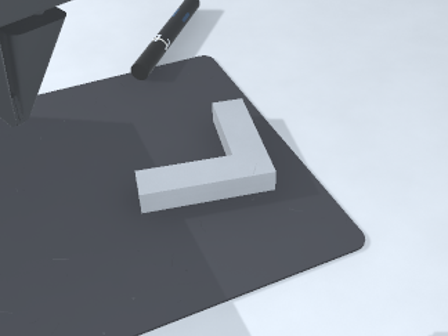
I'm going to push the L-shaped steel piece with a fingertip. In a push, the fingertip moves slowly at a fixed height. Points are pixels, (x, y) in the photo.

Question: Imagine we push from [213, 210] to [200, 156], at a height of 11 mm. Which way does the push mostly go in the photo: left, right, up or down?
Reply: up

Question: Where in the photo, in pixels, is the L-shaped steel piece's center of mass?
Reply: [219, 159]

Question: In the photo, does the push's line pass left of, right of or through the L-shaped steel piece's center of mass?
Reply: Left of it

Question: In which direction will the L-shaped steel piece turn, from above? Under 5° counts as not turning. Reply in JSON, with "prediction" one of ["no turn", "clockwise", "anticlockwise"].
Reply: {"prediction": "clockwise"}
